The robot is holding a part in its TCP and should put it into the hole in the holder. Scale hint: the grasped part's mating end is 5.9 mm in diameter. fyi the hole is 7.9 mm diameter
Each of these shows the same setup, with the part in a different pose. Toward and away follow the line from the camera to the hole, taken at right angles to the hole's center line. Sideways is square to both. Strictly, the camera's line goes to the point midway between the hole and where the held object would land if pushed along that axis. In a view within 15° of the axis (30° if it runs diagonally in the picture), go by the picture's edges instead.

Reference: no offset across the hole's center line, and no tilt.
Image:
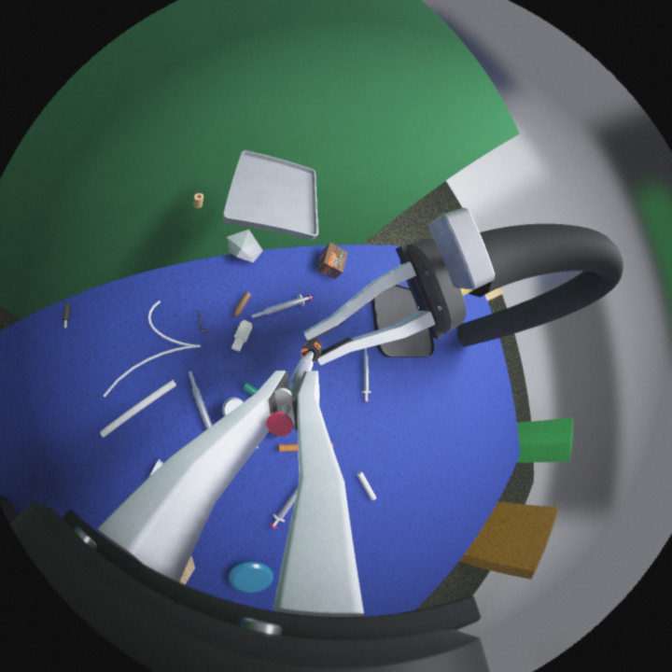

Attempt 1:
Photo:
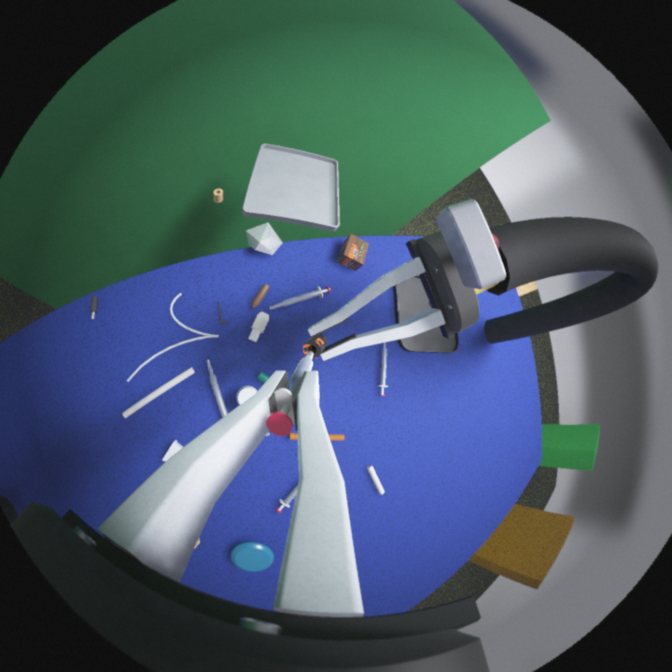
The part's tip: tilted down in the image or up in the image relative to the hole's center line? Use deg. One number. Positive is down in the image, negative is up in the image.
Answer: 3
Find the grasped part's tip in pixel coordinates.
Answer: (310, 354)
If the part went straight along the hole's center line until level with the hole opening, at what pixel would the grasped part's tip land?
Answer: (312, 351)

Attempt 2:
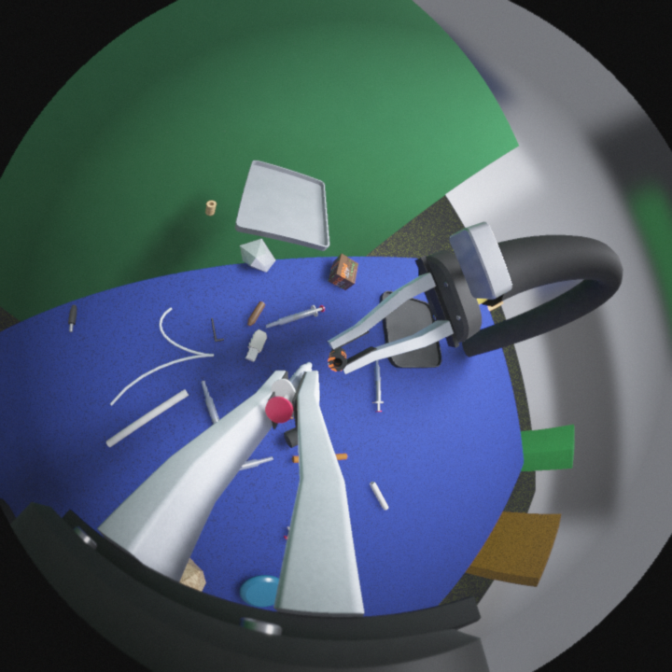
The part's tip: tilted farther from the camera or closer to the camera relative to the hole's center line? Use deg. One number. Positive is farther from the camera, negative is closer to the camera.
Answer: 6
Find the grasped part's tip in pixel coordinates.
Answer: (308, 365)
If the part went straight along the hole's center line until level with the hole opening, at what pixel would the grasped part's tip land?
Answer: (309, 365)

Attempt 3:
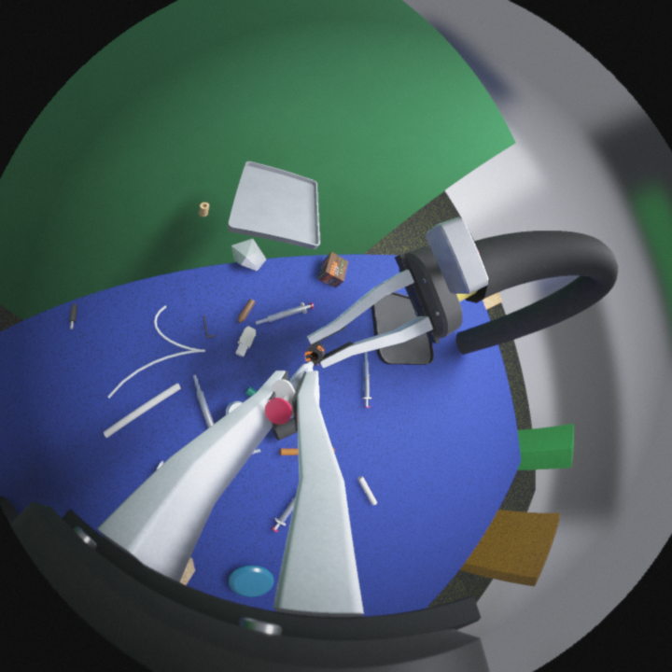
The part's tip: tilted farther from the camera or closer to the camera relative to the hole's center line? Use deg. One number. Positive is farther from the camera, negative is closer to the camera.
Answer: 5
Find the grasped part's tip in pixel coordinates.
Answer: (310, 364)
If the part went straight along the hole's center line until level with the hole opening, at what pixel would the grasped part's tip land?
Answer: (311, 361)

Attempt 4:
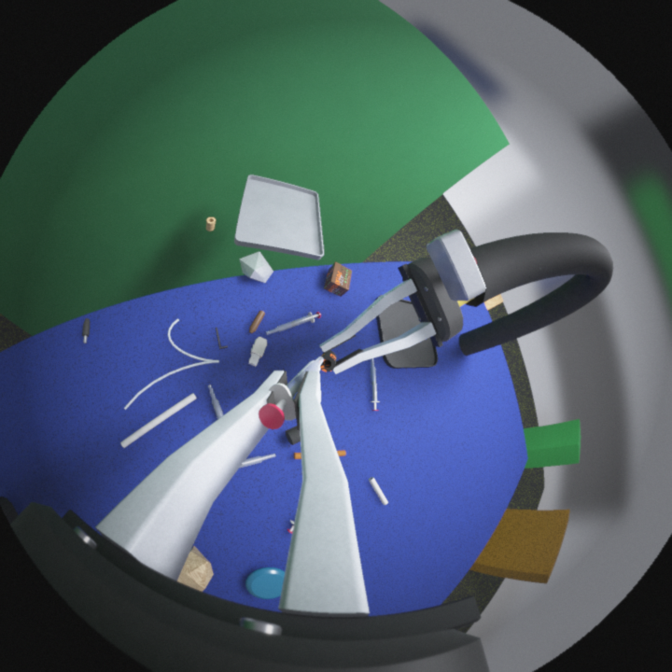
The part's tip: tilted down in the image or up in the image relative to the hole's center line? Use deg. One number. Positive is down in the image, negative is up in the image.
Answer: 0
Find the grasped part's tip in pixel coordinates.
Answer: (320, 359)
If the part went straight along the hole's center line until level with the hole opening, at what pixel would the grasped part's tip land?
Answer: (323, 353)

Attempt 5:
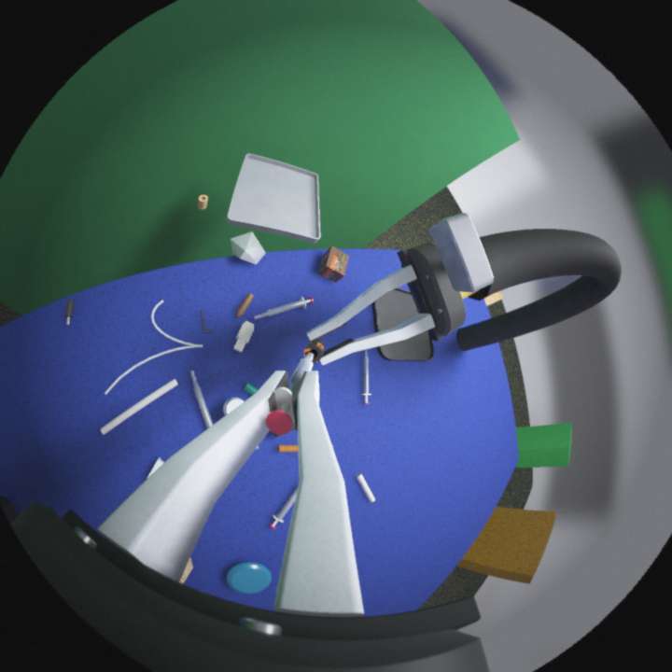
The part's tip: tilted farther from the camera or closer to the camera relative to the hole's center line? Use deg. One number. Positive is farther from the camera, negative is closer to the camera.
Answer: 0
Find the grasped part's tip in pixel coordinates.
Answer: (310, 355)
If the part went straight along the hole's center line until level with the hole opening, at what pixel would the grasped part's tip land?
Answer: (311, 353)

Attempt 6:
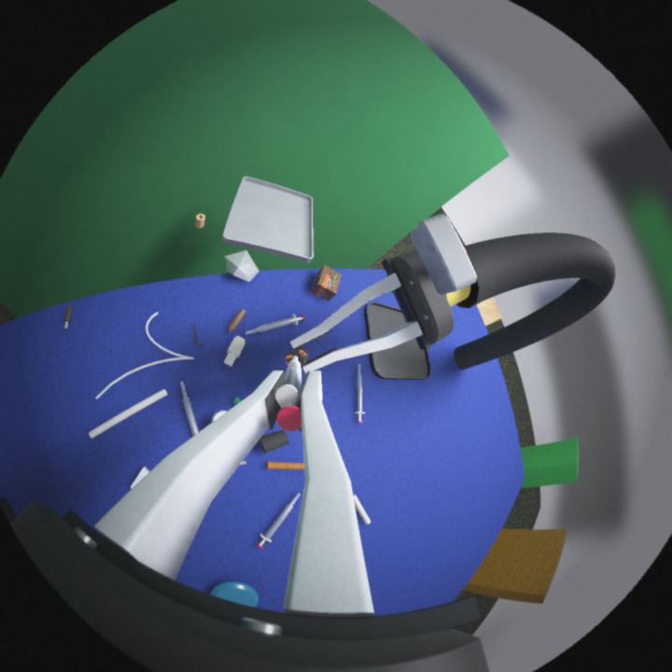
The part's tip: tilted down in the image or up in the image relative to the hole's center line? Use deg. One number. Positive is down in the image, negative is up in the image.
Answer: -4
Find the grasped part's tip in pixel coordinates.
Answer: (294, 358)
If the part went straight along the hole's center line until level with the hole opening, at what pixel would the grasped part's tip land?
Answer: (294, 358)

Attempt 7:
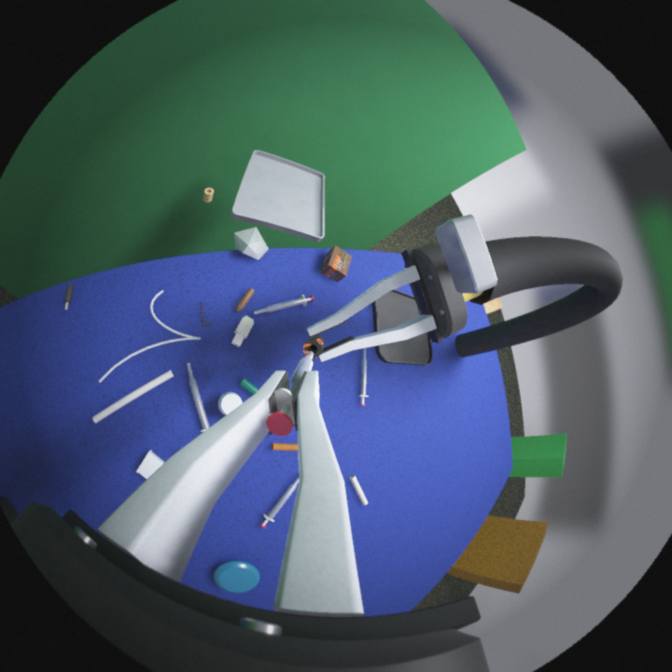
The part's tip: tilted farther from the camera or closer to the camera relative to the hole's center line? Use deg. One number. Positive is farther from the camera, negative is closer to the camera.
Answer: -2
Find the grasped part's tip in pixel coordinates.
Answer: (310, 354)
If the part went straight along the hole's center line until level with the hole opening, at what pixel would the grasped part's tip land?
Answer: (310, 353)
